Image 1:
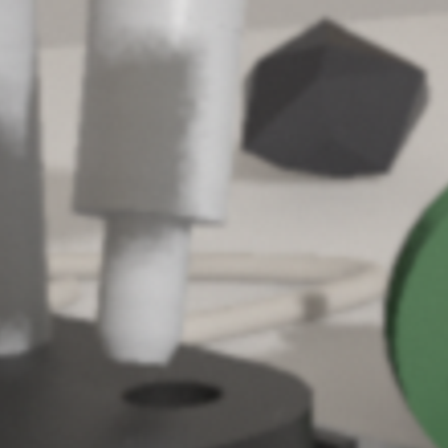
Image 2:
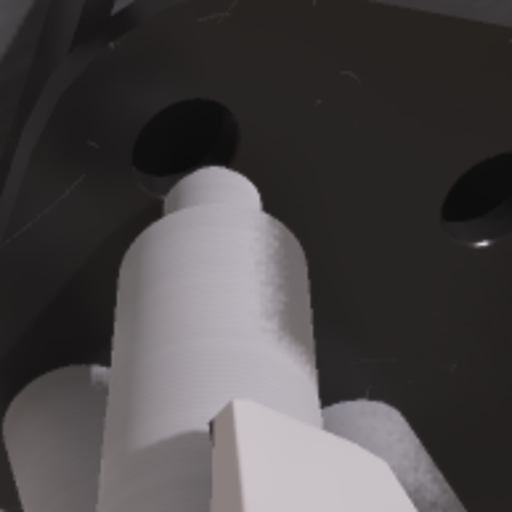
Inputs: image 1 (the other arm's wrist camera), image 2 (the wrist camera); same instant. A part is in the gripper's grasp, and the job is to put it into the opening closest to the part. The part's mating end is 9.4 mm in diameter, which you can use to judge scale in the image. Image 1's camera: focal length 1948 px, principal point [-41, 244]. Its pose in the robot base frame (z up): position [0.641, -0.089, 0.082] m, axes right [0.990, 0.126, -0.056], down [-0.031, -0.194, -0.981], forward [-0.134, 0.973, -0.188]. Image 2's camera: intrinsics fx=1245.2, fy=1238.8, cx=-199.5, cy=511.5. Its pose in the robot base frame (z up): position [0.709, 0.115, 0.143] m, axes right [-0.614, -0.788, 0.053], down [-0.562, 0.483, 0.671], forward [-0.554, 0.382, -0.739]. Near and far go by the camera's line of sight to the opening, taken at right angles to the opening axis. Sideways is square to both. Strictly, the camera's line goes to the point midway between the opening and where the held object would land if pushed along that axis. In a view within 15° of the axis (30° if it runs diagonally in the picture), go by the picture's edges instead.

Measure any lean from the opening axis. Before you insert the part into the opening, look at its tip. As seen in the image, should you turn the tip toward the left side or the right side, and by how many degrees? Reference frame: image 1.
The right side, 7 degrees
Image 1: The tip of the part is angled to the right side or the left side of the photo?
It is angled to the left side.
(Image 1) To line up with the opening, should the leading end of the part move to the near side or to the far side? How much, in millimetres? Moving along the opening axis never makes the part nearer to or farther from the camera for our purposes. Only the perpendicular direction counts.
0 mm
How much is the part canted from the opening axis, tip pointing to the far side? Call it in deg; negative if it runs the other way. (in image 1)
-15
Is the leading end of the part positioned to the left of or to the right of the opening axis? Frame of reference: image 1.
left
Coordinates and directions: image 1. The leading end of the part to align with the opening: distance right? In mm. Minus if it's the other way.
4
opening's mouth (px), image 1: [172, 394]
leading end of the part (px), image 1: [136, 361]
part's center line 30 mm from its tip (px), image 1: [159, 84]
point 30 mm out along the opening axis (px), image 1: [162, 116]
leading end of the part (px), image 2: [211, 193]
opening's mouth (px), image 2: [185, 150]
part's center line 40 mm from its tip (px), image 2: [210, 458]
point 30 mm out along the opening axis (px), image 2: [285, 311]
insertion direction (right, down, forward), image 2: [-0.05, -0.67, 0.74]
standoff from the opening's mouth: 4 mm
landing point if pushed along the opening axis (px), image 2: [200, 176]
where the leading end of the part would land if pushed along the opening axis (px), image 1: [137, 394]
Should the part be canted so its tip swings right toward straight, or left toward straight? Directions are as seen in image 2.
Left
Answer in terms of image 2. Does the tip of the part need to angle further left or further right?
Further left
